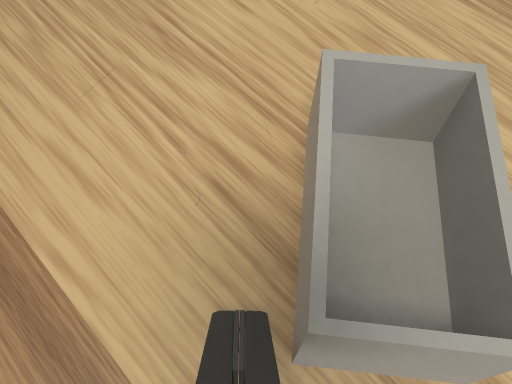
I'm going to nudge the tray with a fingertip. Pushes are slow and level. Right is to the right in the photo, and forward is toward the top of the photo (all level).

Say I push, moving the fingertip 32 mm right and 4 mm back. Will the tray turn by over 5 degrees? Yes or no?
Yes

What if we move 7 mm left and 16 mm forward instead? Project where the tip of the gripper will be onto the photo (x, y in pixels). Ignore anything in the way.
(220, 267)

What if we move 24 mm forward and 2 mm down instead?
(241, 246)
